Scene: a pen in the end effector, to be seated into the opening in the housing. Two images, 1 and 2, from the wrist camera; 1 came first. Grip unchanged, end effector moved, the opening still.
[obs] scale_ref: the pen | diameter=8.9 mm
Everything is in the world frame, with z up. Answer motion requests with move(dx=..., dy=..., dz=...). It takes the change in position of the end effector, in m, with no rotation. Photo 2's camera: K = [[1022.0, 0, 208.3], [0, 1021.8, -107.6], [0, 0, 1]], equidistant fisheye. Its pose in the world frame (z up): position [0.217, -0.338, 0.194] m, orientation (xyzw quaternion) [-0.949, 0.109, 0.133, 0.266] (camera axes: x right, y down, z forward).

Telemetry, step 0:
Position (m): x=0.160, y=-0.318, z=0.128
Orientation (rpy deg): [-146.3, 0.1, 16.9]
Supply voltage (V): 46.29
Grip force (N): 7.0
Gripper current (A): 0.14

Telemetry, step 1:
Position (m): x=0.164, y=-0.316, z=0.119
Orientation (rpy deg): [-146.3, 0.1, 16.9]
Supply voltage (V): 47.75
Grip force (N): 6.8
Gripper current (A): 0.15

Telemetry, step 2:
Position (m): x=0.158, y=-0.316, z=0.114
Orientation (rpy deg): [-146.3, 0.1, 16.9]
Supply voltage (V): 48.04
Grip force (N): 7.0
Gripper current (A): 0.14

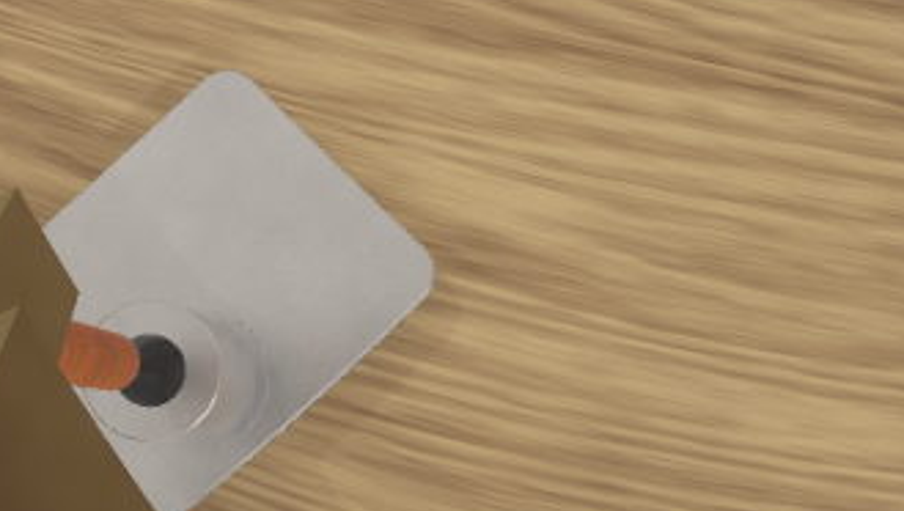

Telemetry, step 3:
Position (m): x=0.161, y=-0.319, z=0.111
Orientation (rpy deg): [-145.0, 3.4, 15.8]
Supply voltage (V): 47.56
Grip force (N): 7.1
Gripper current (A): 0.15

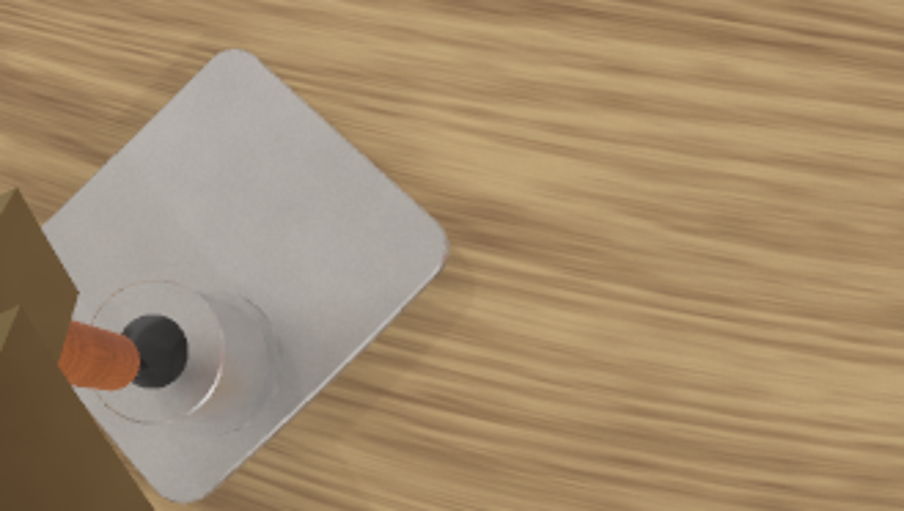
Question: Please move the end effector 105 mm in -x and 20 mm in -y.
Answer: move(dx=-0.105, dy=-0.020, dz=0.000)
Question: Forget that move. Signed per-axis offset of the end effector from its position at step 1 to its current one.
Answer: x=-0.003, y=-0.003, z=-0.008
